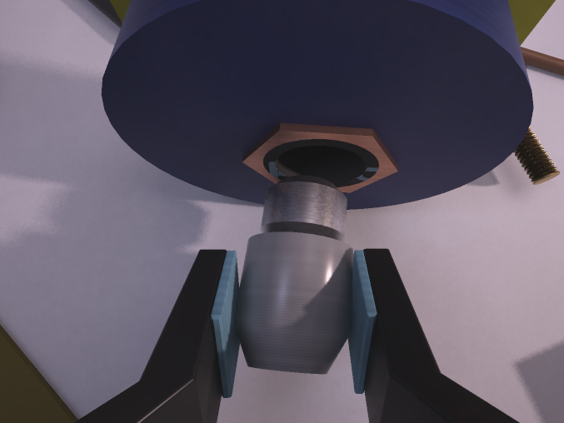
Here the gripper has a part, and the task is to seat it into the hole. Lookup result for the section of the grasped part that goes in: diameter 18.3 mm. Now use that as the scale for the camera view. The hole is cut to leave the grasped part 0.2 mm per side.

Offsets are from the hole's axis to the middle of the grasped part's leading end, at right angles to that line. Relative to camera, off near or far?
Far
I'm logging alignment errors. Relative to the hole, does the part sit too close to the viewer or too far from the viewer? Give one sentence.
It sits too far from the viewer.
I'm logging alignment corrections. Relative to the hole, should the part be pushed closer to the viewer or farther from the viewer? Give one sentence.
It should be pushed closer to the viewer.
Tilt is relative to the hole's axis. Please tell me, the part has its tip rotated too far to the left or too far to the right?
Too far to the right.
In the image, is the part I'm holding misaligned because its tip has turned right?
Yes
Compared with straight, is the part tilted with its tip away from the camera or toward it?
It's tilted with its tip away from the camera.
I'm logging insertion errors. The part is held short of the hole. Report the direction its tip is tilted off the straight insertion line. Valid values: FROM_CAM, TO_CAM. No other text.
FROM_CAM
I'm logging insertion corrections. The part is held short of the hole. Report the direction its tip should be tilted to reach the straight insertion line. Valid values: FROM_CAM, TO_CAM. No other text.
TO_CAM
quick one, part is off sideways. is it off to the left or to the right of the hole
to the left
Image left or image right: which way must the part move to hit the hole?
Image right
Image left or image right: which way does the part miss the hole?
Image left
